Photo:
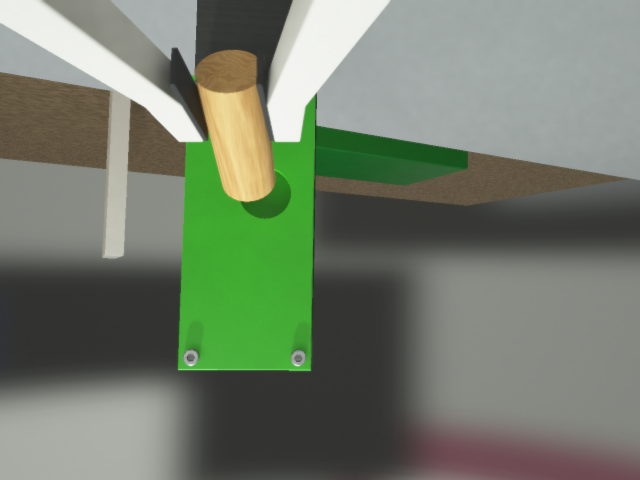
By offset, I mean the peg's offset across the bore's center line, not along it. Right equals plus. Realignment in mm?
3.7 mm
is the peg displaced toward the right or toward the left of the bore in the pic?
toward the left
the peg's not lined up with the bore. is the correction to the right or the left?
to the right
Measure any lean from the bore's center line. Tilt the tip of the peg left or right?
Left
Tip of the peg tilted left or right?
Right
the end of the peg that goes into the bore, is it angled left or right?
right
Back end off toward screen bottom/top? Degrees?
Toward screen top, 29.9°
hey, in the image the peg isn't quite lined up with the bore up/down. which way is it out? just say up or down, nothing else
down
